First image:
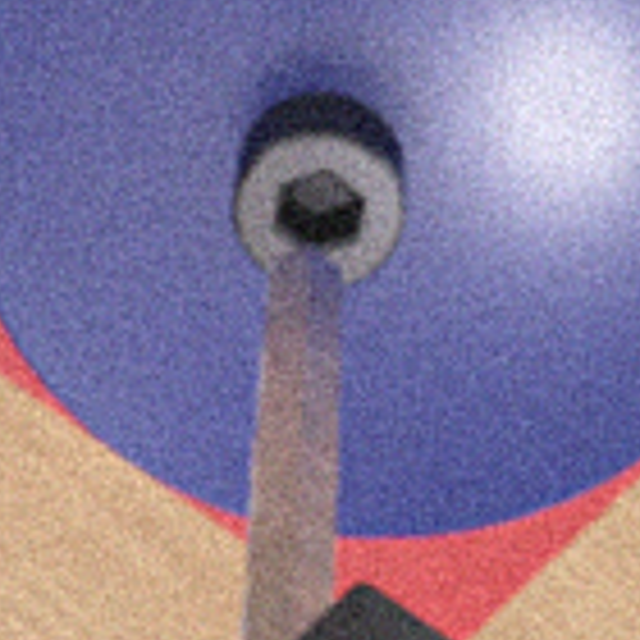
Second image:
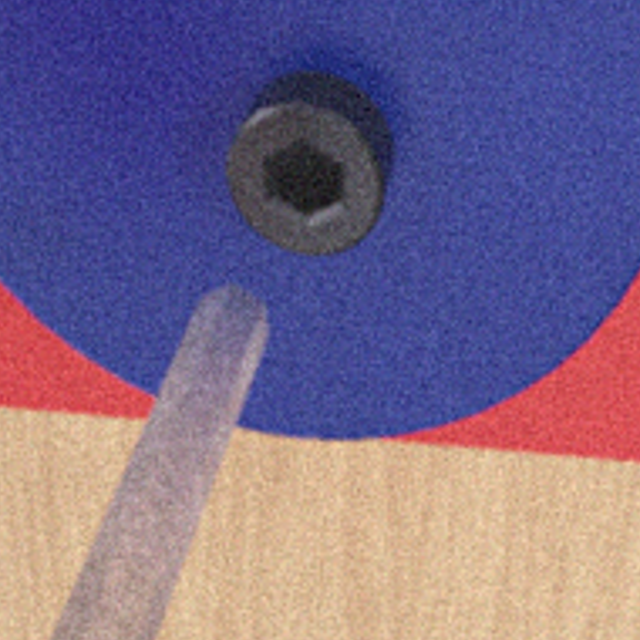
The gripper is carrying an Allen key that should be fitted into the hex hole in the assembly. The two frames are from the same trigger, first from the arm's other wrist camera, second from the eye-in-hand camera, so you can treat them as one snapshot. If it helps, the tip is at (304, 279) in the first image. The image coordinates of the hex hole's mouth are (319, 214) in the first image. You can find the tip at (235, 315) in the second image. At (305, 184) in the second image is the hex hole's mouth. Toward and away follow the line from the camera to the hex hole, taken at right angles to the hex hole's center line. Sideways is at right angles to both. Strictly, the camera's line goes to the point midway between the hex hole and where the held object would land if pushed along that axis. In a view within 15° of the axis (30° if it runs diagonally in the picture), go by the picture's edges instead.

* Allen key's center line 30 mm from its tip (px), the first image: (290, 543)
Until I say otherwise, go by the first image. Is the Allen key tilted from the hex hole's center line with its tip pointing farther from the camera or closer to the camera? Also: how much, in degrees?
0 deg
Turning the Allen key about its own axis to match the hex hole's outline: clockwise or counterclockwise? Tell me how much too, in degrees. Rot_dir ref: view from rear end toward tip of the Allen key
0 deg
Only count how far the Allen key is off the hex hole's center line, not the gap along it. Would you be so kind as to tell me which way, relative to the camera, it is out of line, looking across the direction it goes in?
Toward the camera
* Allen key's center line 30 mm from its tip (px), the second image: (137, 556)
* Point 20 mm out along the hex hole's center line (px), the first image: (313, 356)
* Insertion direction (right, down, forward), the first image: [0.01, -0.59, 0.81]
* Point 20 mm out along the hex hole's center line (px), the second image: (258, 304)
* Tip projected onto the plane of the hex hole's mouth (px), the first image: (310, 166)
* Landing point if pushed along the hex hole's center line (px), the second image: (275, 215)
